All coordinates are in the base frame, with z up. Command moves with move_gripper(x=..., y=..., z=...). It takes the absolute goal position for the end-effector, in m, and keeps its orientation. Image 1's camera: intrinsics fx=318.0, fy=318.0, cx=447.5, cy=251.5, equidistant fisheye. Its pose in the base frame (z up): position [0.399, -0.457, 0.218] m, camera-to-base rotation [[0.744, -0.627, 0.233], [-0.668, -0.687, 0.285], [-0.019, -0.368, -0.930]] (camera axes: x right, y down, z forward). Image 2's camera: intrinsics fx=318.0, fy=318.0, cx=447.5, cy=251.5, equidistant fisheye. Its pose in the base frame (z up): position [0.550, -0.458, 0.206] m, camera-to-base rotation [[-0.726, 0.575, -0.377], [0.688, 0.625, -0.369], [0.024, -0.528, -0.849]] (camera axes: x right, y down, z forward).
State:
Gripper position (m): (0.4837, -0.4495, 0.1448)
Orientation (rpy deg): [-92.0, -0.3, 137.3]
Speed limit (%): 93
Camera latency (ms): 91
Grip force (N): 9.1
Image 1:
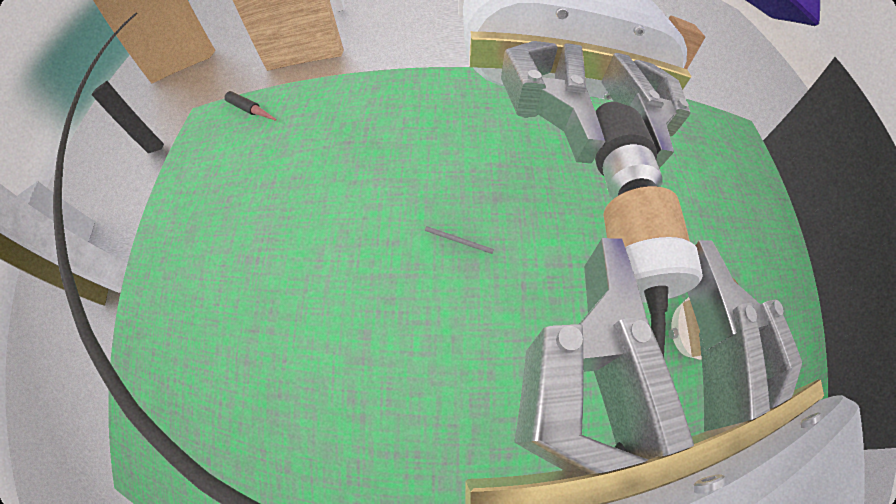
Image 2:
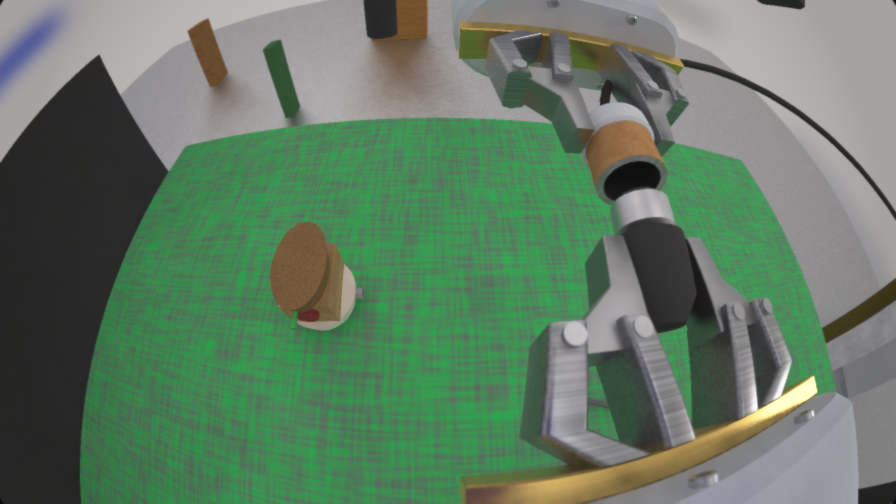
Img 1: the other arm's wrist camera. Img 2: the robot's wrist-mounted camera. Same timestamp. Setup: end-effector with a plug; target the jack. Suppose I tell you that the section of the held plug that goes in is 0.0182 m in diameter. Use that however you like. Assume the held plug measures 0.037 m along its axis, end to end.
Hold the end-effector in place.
move_gripper(x=0.4837, y=-0.4495, z=0.1448)
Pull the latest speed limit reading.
93%
